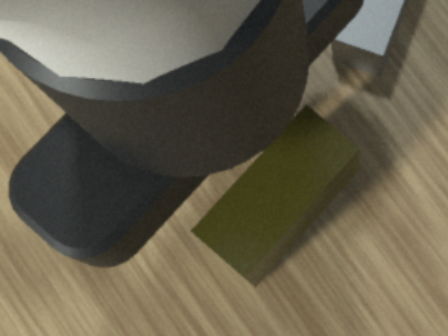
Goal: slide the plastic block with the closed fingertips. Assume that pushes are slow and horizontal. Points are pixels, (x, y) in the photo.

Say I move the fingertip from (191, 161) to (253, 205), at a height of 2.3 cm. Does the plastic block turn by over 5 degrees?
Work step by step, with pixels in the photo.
In the photo, it goes mostly right.
The center of mass is at (280, 198). Projected to the push's height, it's at (278, 194).
The push's line passes below the center of mass.
Pushing right, below the center of mass, turns it counterclockwise.
Answer: Yes
